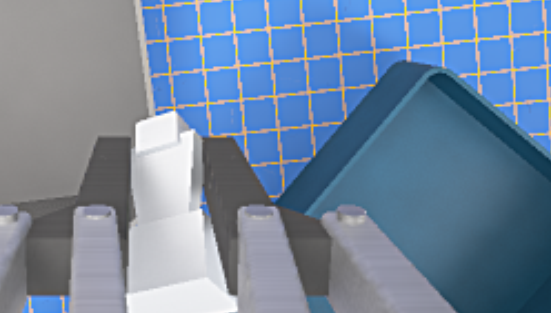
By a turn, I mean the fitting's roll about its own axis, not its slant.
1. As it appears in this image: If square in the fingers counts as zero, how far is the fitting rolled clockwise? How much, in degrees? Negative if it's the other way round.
-29
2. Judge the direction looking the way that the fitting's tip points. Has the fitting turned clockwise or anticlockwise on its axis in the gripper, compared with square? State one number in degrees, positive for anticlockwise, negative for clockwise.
+29
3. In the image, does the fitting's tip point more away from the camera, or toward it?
Away
